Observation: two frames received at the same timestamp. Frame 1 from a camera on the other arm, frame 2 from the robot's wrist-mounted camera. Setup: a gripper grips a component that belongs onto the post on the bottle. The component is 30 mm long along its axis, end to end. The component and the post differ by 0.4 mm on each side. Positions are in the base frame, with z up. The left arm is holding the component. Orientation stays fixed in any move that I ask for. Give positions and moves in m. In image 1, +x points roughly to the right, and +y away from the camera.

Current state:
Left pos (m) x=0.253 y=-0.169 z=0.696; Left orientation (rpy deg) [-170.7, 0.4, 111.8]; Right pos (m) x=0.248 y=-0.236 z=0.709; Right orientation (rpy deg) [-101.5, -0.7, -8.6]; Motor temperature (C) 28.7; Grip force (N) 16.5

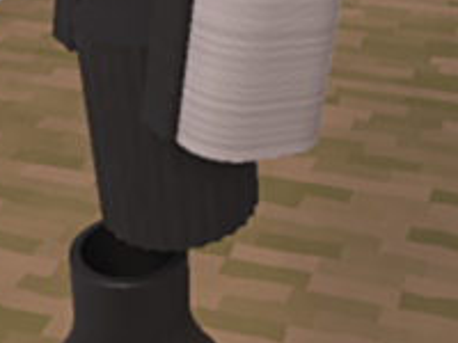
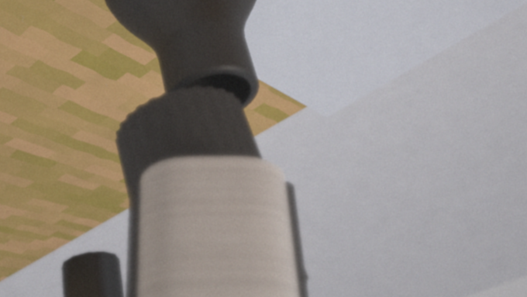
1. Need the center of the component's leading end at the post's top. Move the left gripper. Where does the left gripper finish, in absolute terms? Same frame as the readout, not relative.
x=0.246 y=-0.170 z=0.690

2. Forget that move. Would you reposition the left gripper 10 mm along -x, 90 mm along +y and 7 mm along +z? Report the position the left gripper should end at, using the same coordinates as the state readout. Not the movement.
x=0.243 y=-0.079 z=0.703

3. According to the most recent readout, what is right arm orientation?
[-101.5, -0.7, -8.6]
